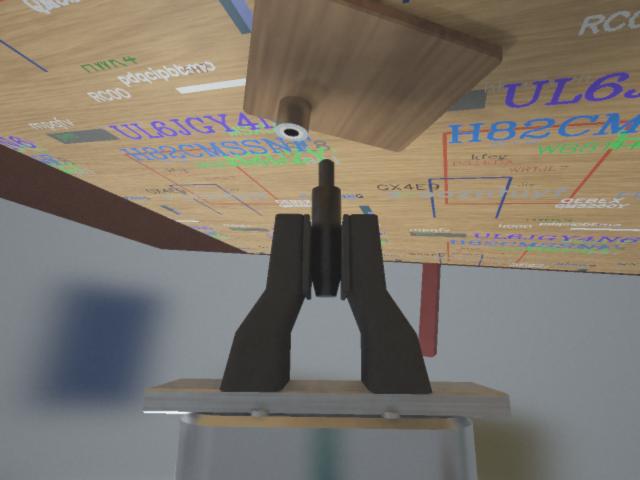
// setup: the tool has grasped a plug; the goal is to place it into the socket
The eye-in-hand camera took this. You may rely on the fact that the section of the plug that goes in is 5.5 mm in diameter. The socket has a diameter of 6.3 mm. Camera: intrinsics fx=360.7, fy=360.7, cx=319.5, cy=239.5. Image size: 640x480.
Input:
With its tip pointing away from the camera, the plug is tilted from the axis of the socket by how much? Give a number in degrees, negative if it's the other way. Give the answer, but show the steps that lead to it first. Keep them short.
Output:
If it were straight, the plug would be seen about 64° from end-on
It's seen about 63° from end-on
Its tail end leans 64 - 63 = 1° towards the camera, so its tip points away from the camera
Answer: 1
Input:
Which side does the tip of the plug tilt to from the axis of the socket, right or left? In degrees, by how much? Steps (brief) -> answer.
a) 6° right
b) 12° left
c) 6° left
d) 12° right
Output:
Tip at (326, 161)
30 mm back along its center line: (326, 244)
If it were straight, that would be at (315, 244)
The difference has a component of 10.0 px right
At about 3.03 px/mm, that's 10.0 / 3.03 = 3.3 mm
Its tail end leans asin(3.3 / 30) = 6° that way, so its tip points left
Answer: c
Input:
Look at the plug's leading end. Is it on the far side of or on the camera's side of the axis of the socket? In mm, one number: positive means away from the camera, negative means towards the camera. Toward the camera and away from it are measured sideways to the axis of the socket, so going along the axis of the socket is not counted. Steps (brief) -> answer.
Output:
Tip at (326, 161), socket at (291, 132)
Gap along the axis ≈ 17.7 mm
Pushed straight in, it lands at (332, 116)
Its miss has a component of 22.3 px towards the camera
Scale that way ≈ 1.4 px/mm
Offset = 22.3 / 1.4 = 15.9 mm
Answer: -15.9
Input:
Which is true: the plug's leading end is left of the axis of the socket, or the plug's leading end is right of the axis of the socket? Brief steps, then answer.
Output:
Tip at (326, 161), socket at (291, 132)
Gap along the axis ≈ 17.7 mm
Pushed straight in, it lands at (332, 116)
Its miss has a component of 38.1 px right
Scale that way ≈ 2.63 px/mm
Offset = 38.1 / 2.63 = 14.5 mm
Answer: right
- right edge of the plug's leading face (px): (332, 161)
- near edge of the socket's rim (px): (291, 128)
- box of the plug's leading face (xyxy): [321, 158, 332, 164]
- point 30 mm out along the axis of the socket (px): (280, 203)
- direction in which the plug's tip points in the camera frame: [0.01, -0.97, 0.25]
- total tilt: 7°
